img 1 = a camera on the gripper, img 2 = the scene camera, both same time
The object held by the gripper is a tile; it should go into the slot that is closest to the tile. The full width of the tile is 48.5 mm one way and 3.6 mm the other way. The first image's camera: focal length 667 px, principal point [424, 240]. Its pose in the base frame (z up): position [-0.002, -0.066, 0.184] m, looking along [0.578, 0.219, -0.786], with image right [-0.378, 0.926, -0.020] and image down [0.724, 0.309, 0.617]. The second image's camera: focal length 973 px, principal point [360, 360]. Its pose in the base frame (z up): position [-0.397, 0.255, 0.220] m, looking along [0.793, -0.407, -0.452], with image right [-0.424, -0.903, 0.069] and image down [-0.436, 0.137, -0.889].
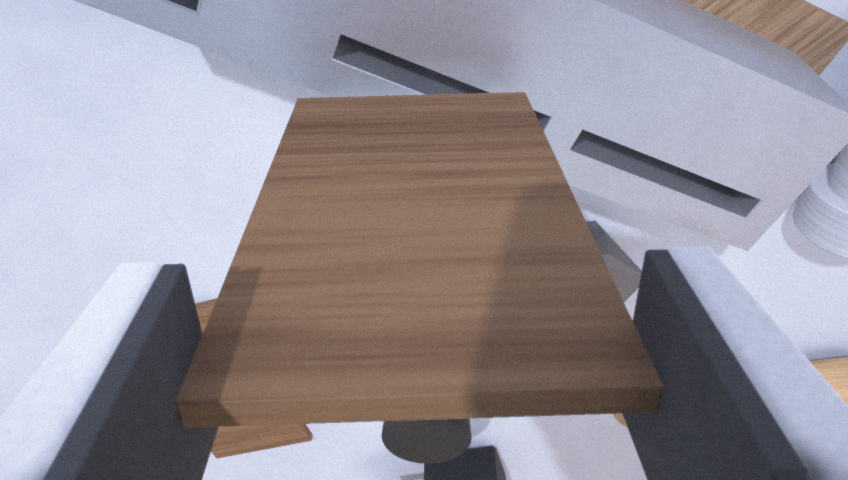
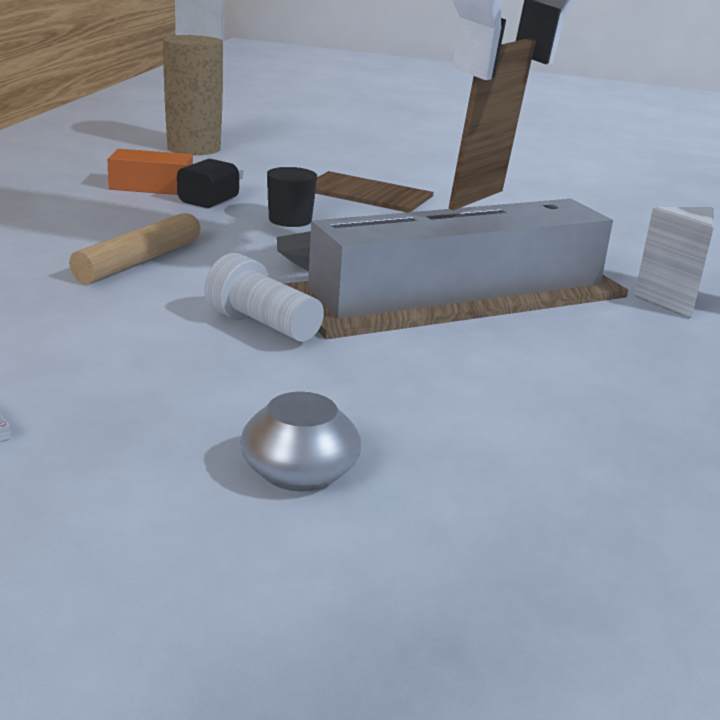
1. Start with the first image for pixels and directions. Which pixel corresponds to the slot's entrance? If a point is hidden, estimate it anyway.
[444, 89]
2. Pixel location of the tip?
[411, 102]
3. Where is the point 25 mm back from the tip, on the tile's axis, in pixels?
[413, 150]
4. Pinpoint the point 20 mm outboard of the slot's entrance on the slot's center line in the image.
[445, 133]
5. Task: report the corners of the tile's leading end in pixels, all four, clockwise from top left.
[297, 97], [524, 91], [523, 107], [299, 113]
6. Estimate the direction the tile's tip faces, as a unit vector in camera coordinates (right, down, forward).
[-0.03, -0.52, 0.85]
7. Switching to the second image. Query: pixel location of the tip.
[476, 199]
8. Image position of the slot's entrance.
[466, 214]
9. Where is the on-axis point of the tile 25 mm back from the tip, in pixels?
[484, 158]
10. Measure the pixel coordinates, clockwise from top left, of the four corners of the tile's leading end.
[448, 208], [497, 189], [502, 191], [453, 210]
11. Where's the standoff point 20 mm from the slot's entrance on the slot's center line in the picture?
[470, 180]
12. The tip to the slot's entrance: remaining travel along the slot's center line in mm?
7.5 mm
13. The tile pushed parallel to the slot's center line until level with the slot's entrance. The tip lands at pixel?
[474, 212]
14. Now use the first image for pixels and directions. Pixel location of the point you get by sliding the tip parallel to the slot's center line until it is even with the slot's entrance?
[413, 87]
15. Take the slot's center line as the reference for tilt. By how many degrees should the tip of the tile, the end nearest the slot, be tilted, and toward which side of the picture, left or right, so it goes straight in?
2° to the right
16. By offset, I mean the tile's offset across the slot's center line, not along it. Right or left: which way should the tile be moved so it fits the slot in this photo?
right
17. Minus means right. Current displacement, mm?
7.1 mm
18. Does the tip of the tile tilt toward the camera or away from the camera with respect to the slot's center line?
Away
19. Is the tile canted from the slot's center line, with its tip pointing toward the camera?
No
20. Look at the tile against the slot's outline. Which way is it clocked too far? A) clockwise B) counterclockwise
B
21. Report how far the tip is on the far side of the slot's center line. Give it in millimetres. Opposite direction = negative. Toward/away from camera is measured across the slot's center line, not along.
-0.1
